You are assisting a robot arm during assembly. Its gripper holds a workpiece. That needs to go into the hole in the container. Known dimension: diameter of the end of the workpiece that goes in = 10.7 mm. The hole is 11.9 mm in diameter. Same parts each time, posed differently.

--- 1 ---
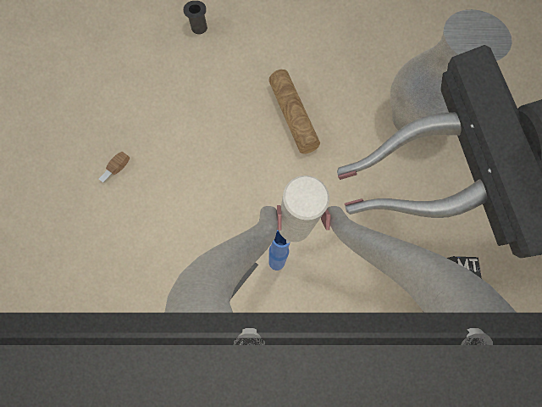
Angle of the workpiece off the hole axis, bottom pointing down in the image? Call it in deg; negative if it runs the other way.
-1.0
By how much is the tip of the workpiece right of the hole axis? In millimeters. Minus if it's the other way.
4
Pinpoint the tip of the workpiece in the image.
(287, 242)
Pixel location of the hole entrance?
(281, 237)
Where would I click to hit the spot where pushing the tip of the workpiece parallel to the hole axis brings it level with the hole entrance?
(287, 244)
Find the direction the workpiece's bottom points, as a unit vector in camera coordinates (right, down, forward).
[-0.02, 0.29, 0.96]
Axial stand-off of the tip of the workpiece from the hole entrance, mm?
Unclear from nearly end-on: about 0 to 18 mm. A side view would help.

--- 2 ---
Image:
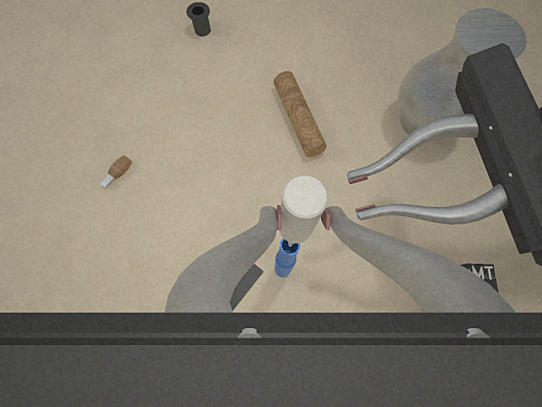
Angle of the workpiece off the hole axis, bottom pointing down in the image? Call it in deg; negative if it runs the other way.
0.0
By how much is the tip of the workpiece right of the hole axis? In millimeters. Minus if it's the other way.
0
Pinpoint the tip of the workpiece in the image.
(290, 245)
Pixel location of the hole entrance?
(290, 245)
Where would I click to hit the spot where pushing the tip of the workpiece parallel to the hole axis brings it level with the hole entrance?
(290, 245)
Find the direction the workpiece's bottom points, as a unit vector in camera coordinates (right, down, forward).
[0.00, 0.31, 0.95]
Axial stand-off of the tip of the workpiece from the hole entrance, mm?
Unclear from nearly end-on: about 0 to 8 mm. A side view would help.

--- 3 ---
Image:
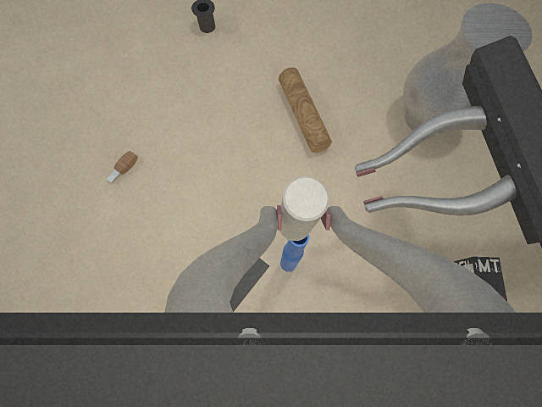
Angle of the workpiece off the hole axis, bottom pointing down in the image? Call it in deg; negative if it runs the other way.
-2.8
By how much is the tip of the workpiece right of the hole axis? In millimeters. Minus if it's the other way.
-8
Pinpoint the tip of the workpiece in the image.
(288, 239)
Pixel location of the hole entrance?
(299, 236)
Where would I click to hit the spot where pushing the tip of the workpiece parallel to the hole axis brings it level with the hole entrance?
(288, 239)
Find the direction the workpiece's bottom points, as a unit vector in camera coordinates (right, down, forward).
[-0.01, 0.27, 0.96]
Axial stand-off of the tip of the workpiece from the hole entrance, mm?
Unclear from nearly end-on: about 0 to 8 mm. A side view would help.

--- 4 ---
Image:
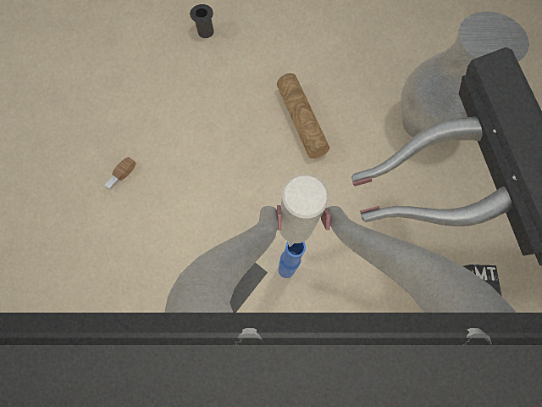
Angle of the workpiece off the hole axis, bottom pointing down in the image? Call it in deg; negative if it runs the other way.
0.0
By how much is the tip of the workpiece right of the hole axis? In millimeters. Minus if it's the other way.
-4
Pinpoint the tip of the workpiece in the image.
(290, 245)
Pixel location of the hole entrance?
(295, 246)
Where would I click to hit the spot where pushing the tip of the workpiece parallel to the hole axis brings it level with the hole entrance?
(289, 246)
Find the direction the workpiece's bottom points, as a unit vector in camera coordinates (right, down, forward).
[0.00, 0.31, 0.95]
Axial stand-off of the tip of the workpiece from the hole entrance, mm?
Unclear from nearly end-on: about 0 to 11 mm. A side view would help.

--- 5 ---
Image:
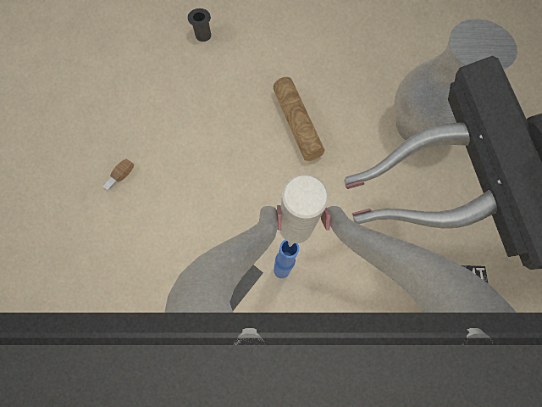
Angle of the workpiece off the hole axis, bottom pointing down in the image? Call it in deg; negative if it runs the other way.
-0.1
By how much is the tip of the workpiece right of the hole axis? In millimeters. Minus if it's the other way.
0
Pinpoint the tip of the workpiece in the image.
(290, 245)
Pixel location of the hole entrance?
(289, 248)
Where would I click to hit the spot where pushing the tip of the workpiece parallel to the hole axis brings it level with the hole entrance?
(289, 247)
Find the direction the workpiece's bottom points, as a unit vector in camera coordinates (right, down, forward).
[0.00, 0.31, 0.95]
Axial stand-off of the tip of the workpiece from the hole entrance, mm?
Unclear from nearly end-on: about 0 to 19 mm. A side view would help.
